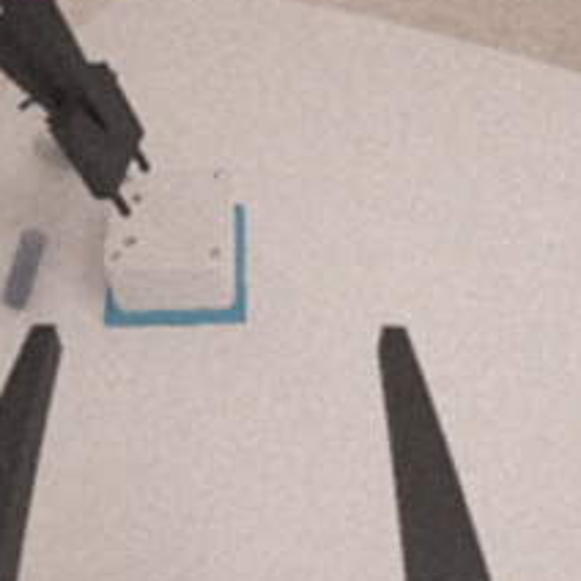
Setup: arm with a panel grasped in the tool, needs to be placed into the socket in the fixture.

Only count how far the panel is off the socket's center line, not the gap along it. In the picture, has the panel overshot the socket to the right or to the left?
It has overshot to the right.
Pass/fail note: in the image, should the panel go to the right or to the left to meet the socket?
To the left
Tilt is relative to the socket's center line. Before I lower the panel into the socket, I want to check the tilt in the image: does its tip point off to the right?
Yes
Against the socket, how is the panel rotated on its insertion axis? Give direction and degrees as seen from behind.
Clockwise 15°
